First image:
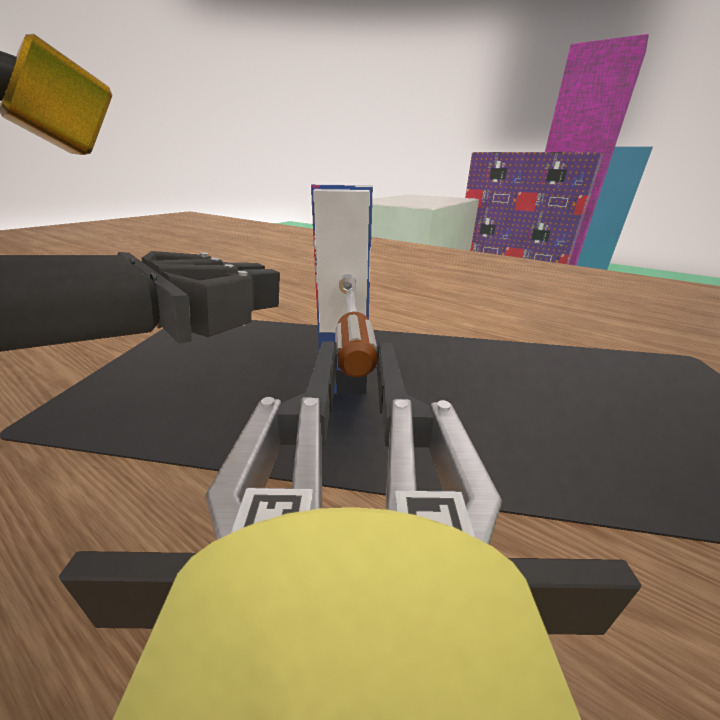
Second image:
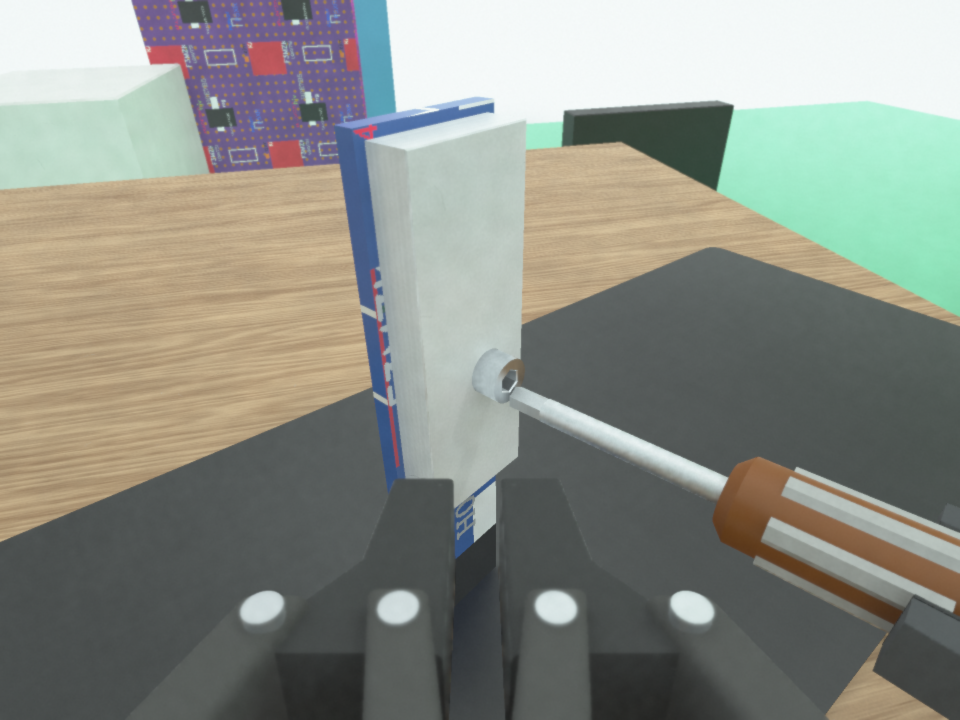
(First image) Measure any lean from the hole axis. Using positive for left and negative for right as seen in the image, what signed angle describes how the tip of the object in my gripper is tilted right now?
2°
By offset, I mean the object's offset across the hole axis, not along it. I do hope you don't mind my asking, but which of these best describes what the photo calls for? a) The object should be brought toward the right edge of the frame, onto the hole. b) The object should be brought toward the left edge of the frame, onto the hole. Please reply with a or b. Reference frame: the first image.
b
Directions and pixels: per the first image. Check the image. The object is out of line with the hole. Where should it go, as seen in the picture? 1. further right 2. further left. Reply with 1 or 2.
2
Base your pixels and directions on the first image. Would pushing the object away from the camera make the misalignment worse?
Yes
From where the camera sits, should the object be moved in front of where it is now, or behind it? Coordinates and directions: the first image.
in front
